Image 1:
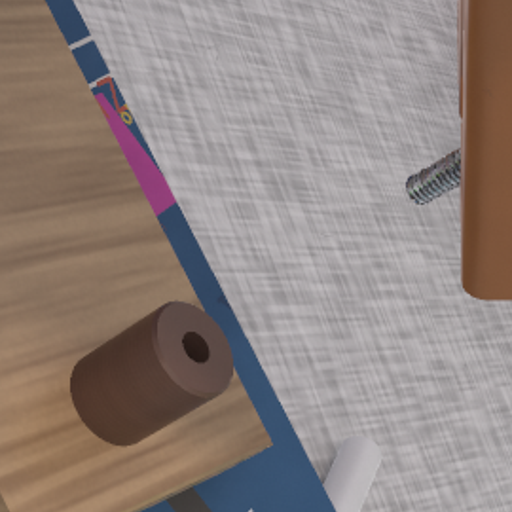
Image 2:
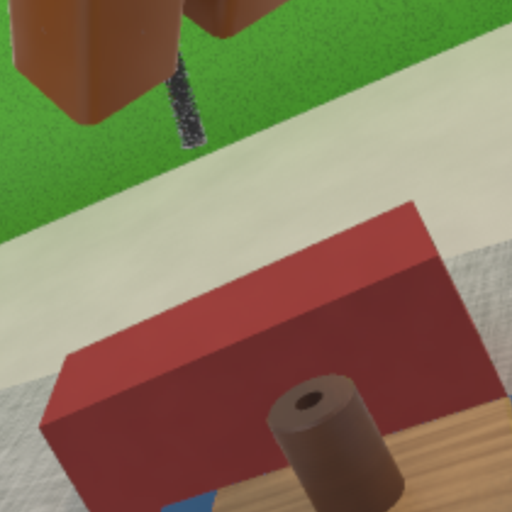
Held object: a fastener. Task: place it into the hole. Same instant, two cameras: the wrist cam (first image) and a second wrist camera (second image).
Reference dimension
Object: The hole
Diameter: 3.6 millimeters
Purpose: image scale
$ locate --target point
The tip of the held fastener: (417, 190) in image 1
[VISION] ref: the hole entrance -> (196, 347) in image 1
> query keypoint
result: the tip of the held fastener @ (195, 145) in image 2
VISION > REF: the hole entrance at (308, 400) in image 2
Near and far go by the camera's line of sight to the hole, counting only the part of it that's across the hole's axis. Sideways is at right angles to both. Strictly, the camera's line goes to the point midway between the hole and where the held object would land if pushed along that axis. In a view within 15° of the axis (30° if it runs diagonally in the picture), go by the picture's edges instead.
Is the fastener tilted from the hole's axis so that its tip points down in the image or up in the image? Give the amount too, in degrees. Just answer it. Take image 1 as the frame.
2° up
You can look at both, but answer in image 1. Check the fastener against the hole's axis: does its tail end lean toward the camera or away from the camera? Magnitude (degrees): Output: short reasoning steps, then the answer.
If it were straight, the fastener would be seen about 61° from end-on
It's seen about 49° from end-on
Its tail end leans 61 - 49 = 12° toward the camera, so its tip points away from the camera
Answer: 12° toward
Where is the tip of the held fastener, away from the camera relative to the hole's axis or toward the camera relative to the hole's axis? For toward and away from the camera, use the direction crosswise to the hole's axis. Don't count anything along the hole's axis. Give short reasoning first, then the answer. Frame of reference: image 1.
Image 1: tip at (417, 190), hole at (196, 347)
Image 2: tip at (195, 145), hole at (308, 400)
Let g be the gap along the axis, d the offset away from image 1's camera, and s the offset downward in image 1
s ≈ -1.5 mm
In image 1 it looks 24.0 mm out along the axis: 0.77 g + 0.64 d = 24.0
In image 2 it looks 2.3 mm across the axis (right is positive): -0.99 d + 0.15 s = 2.3
Solving: g = 33.3 mm, d = -2.6 mm
Answer: toward
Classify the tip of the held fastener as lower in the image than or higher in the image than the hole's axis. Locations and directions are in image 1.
higher
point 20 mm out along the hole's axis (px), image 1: (332, 262)
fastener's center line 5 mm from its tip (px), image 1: (455, 169)
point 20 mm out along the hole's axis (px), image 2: (230, 255)
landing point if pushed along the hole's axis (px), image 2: (330, 398)
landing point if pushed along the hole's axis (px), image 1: (174, 343)
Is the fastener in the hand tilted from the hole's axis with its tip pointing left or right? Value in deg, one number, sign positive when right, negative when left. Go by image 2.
-12
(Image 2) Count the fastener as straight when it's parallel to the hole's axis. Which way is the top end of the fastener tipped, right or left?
It's tipped right.
